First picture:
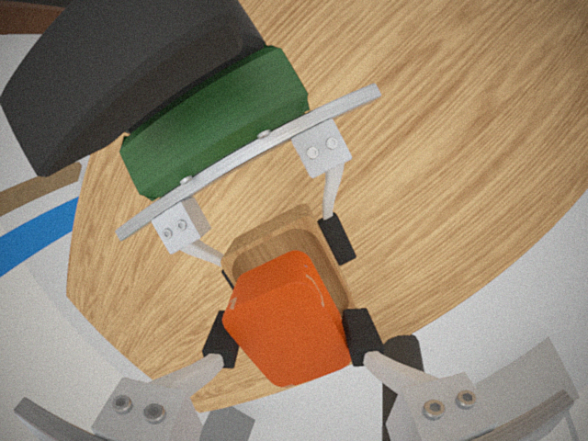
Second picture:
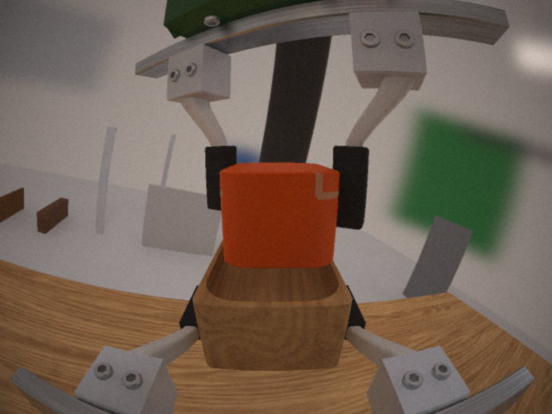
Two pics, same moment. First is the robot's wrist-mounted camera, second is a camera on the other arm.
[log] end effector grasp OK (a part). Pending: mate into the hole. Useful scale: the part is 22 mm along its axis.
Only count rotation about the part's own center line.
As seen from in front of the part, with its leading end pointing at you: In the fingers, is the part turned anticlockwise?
No

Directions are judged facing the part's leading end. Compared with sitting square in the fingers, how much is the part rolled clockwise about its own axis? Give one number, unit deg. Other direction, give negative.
27
